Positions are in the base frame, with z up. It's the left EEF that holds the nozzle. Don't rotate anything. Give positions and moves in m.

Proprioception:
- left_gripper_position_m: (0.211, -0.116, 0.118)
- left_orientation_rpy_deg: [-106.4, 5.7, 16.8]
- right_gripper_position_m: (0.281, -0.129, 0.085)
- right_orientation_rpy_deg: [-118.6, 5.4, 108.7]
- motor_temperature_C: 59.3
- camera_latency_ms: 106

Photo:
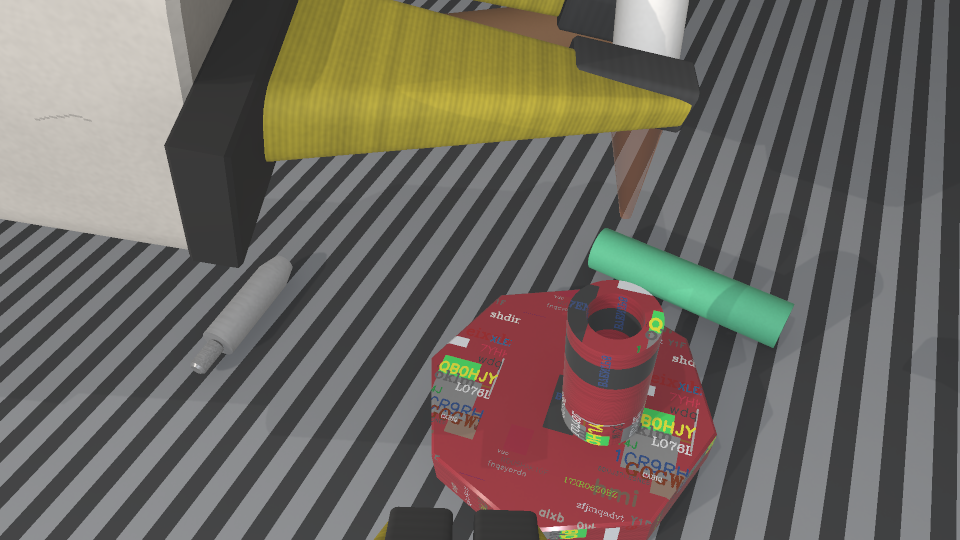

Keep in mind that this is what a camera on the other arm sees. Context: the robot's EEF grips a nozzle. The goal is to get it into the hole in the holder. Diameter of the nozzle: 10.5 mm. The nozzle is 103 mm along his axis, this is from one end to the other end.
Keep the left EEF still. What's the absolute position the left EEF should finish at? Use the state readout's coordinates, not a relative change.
(0.211, -0.116, 0.118)
